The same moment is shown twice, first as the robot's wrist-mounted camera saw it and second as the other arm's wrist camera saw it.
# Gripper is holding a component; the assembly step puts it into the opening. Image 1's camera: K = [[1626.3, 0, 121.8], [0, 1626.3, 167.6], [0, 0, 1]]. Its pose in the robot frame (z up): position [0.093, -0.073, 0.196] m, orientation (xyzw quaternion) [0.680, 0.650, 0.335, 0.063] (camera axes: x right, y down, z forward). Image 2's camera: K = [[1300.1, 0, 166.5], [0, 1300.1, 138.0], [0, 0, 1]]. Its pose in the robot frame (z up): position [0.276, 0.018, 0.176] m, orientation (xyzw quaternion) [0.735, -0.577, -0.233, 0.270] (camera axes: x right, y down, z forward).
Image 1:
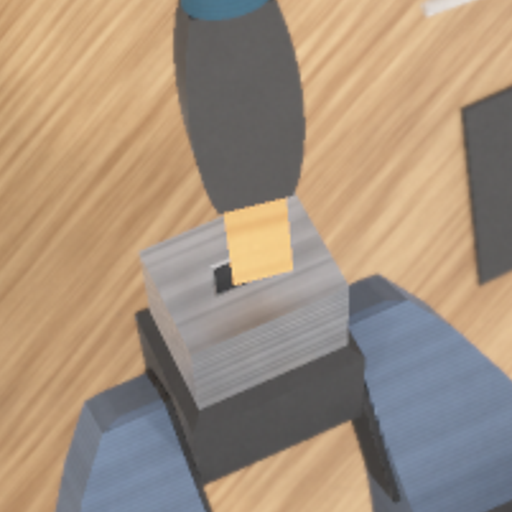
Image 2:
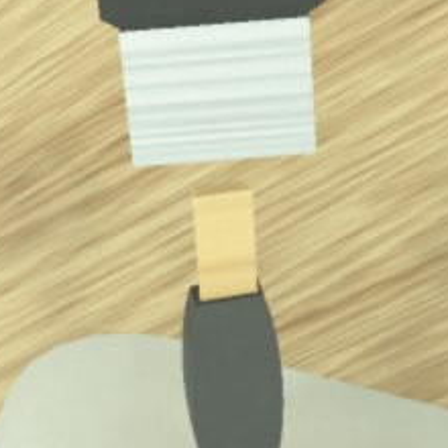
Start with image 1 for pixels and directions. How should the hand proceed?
Tilt the component's tail end 7.7 degrees to the near side, pivoting on its tip. Turn it 10.2 degrees counterclockwise, as seen from its tail end. Move the component 1.8 mm left and 2.7 mm to the far side. Then slide it straight in.
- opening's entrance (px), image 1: (242,268)
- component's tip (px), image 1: (260,270)
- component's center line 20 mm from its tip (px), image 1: (245,140)
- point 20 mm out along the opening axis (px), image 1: (234,166)
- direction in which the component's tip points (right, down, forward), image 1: [0.14, 0.63, 0.76]
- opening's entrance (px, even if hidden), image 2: (222,134)
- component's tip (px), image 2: (220,188)
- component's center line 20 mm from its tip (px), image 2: (230,344)
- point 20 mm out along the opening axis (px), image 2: (236,306)
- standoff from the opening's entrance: 4.5 mm
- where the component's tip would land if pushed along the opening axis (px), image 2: (216,147)
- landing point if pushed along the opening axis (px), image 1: (262,291)
